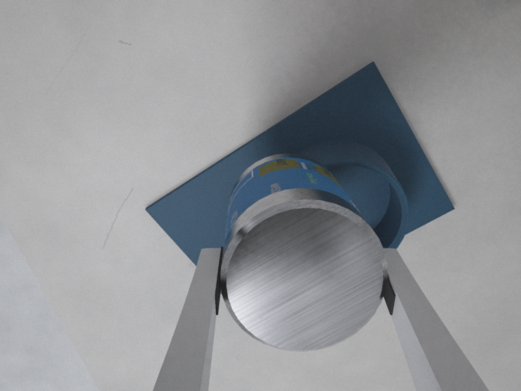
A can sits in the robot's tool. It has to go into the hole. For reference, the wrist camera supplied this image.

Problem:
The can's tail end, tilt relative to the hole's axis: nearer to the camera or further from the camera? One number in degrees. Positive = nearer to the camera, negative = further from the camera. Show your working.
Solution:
If it were straight, the can would be seen about 29° from end-on
It's seen about 19° from end-on
Its tail end leans 29 - 19 = 10° nearer to the camera, so its leading end points further from the camera
So: 10

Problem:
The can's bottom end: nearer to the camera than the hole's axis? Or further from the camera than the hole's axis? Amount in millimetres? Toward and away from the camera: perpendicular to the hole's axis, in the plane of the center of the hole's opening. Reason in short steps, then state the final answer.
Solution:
Leading end at x=285, y=208, hole at x=341, y=222
Gap along the axis ≈ 11.7 mm
Pushed straight in, it lands at x=284, y=197
Its miss has a component of 36.9 px nearer to the camera
Scale that way ≈ 1.77 px/mm
Offset = 36.9 / 1.77 = 20.8 mm
So: 20.8 mm nearer

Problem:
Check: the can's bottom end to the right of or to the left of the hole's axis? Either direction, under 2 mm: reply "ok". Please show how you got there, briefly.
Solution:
Leading end at x=285, y=208, hole at x=341, y=222
Gap along the axis ≈ 11.7 mm
Pushed straight in, it lands at x=284, y=197
Its miss has a component of 50.3 px to the left
Scale that way ≈ 2.05 px/mm
Offset = 50.3 / 2.05 = 24.5 mm
So: left

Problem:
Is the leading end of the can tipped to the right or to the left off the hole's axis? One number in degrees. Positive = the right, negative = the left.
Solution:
-4

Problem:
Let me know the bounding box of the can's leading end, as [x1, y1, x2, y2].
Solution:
[233, 157, 338, 257]

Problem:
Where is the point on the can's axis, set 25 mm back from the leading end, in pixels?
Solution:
x=290, y=228

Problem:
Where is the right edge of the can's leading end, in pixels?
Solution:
x=337, y=196
